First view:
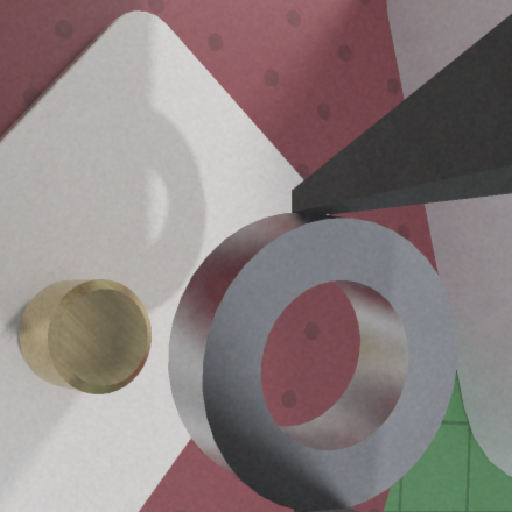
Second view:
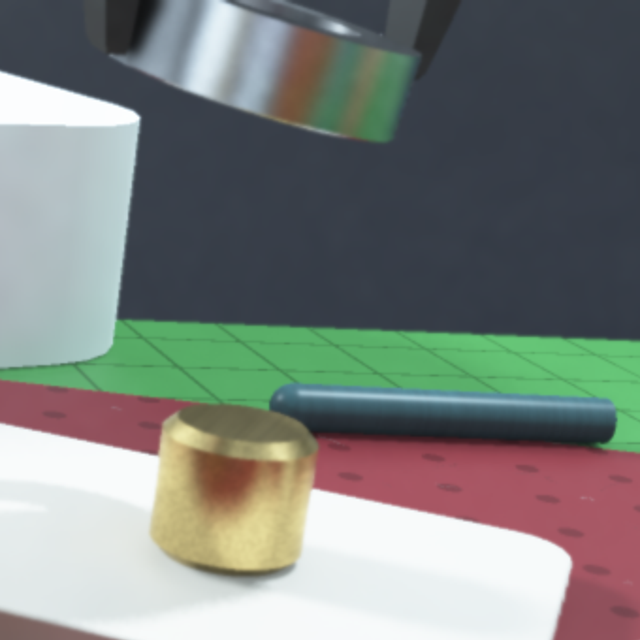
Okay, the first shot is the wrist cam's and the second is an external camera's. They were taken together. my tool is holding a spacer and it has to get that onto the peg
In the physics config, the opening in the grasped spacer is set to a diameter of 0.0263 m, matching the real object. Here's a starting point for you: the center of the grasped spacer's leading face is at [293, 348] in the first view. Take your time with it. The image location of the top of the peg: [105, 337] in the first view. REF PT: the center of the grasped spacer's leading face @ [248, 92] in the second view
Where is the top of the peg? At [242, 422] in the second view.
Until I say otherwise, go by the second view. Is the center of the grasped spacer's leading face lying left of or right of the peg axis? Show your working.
Leading end at [248, 92], peg at [242, 422]
Gap along the axis ≈ 47.8 mm
Pushed straight on, it lands at [206, 399]
Its miss has a component of 38.7 px left
Scale that way ≈ 6.5 px/mm
Offset = 38.7 / 6.5 = 6.0 mm
Answer: Left
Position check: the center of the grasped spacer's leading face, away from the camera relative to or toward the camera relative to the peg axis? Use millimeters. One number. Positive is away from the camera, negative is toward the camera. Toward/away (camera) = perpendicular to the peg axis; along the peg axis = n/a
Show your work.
The second view: leading end at [248, 92], peg at [242, 422]
The first view: leading end at [293, 348], peg at [105, 337]
Let g be the gap along the axis, d the offset away from the second view's camera, and s the offset to the right in the second view
s ≈ -6.0 mm
In the second view it looks 48.9 mm out along the axis: 0.96 g + 0.27 d = 48.9
In the first view it looks 31.2 mm out along the axis: 0.42 g + 0.84 d - 0.35 s = 31.2
Solving: g = 47.9 mm, d = 10.7 mm
Answer: 10.7
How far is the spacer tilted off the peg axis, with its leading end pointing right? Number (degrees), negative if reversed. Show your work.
Leading end at [248, 92]
10 mm back along its center line: [269, 27]
If it were straight, that would be at [257, 24]
The difference has a component of 11.8 px right
At about 6.77 px/mm, that's 11.8 / 6.77 = 1.7 mm
Its rear end leans asin(1.7 / 10) = 10° that way, so its leading end points left
Answer: -10
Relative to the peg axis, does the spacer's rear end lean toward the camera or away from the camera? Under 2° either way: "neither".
neither
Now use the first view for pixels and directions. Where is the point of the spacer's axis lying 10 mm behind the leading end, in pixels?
[326, 361]
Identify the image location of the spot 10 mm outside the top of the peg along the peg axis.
[126, 339]
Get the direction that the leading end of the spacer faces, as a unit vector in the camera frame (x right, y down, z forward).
[-0.35, -0.05, 0.94]
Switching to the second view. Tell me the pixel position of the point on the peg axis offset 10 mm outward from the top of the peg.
[251, 358]
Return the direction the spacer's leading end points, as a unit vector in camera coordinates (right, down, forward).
[-0.29, 0.91, 0.30]
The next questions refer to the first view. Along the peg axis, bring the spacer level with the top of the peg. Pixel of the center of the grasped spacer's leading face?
[157, 335]
